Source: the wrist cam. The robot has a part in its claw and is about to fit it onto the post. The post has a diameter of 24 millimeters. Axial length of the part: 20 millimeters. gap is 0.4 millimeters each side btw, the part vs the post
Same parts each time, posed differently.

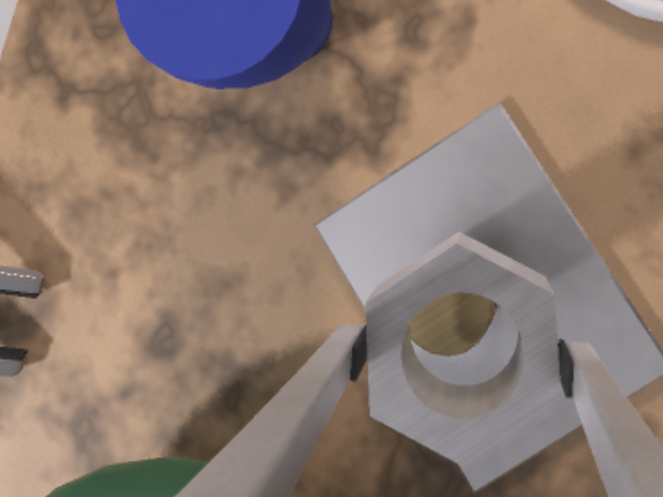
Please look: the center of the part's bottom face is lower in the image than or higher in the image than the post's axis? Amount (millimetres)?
lower, 2.8 mm

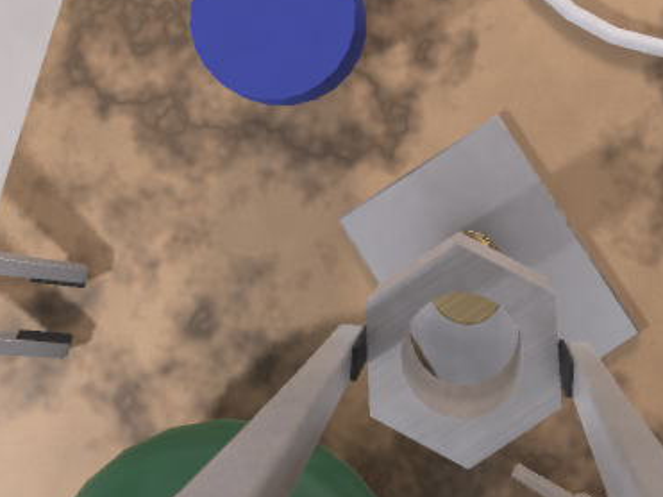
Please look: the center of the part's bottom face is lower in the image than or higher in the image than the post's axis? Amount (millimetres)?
0.0 mm

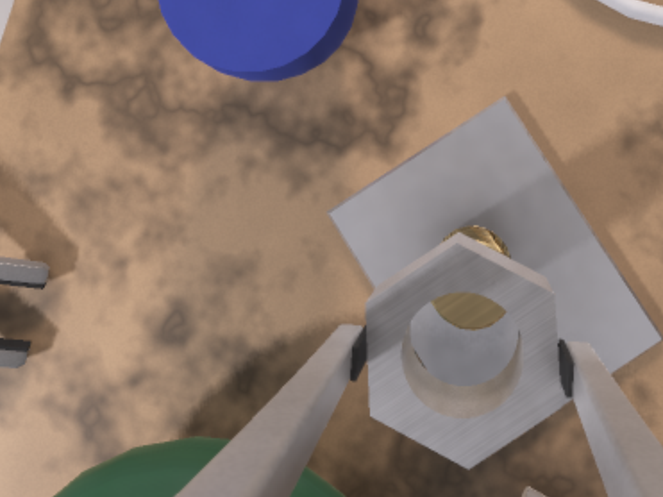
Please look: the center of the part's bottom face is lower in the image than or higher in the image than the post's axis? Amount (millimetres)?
lower, 5.6 mm

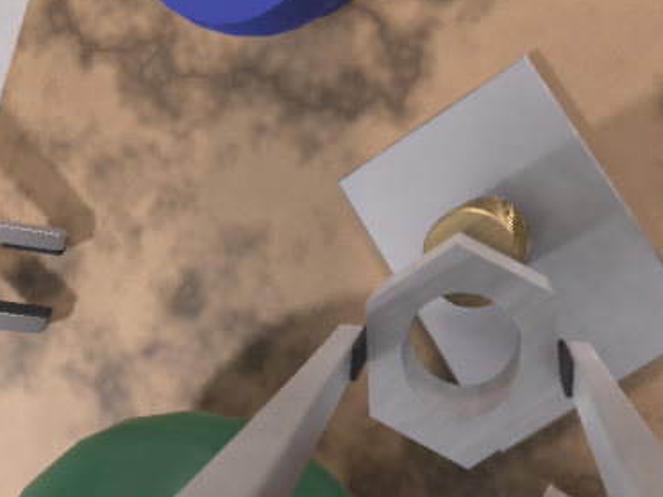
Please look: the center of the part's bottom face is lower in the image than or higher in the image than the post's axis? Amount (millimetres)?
lower, 15.5 mm

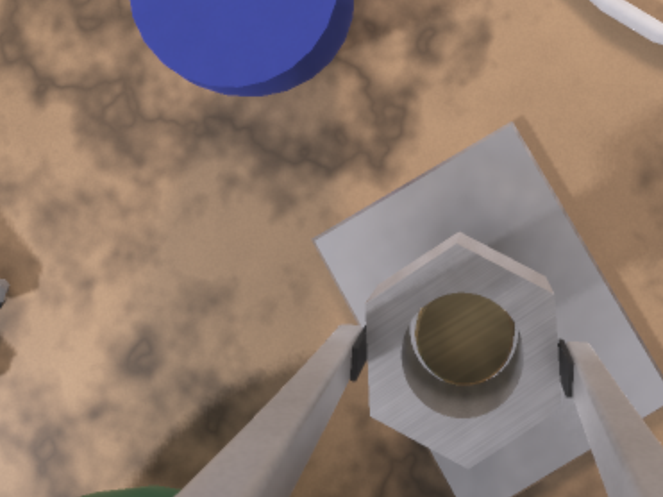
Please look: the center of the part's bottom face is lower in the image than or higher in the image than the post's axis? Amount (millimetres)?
higher, 2.3 mm
